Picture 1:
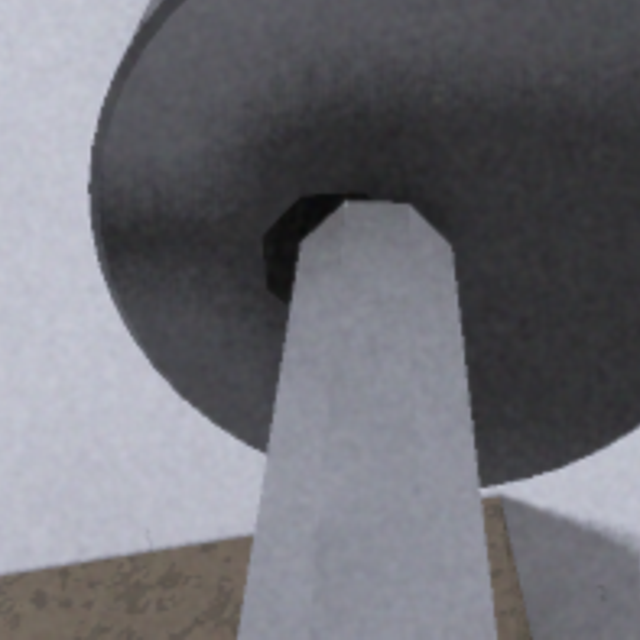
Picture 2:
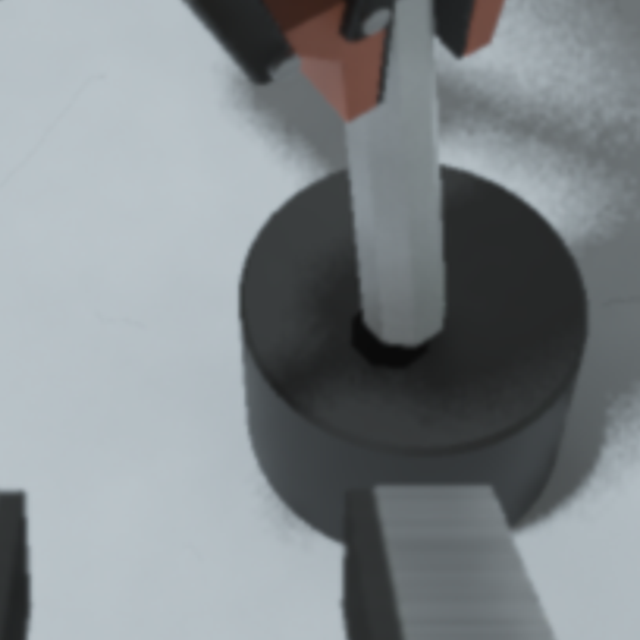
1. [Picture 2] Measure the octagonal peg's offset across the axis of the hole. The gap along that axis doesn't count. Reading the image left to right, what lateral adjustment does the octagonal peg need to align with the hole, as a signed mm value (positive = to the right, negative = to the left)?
-2.5 mm

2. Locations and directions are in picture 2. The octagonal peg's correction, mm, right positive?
-2.5 mm

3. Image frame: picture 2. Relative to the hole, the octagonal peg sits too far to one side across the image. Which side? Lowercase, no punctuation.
right

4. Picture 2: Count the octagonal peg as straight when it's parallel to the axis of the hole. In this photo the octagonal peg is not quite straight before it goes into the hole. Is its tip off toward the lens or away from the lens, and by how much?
Toward the lens, 5°

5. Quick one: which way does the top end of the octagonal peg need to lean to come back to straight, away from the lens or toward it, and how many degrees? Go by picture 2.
Toward the lens, 5°

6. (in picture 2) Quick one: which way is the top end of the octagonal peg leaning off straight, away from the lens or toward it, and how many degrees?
Away from the lens, 5°

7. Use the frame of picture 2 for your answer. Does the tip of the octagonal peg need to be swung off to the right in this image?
No.

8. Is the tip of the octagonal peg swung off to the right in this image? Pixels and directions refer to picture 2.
Yes.

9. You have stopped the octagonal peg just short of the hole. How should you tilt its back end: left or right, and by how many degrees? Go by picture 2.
Right, 5°

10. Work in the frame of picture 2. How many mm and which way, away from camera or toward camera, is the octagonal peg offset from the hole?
2.9 mm away from the camera.

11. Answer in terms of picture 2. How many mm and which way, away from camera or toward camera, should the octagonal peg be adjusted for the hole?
2.9 mm toward the camera.
